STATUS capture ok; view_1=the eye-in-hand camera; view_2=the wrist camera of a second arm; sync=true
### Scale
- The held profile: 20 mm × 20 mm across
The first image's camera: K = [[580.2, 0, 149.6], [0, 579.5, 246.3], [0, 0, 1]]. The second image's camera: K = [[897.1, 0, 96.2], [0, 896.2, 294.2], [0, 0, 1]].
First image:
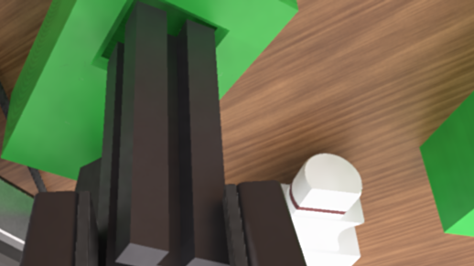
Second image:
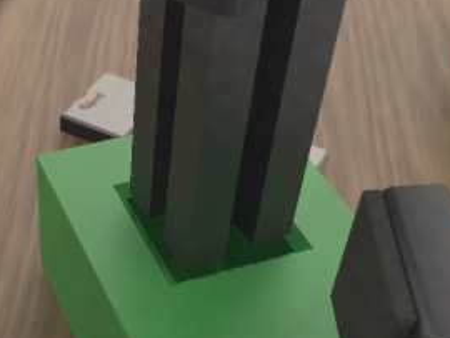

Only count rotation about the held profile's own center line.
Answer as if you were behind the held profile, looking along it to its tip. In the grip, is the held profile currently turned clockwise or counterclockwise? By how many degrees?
Clockwise, 25.7°

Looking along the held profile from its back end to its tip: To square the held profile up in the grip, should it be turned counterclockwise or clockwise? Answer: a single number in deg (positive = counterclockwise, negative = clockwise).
+25.7

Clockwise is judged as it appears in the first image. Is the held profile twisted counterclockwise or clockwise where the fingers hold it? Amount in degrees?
Clockwise, 25.7°
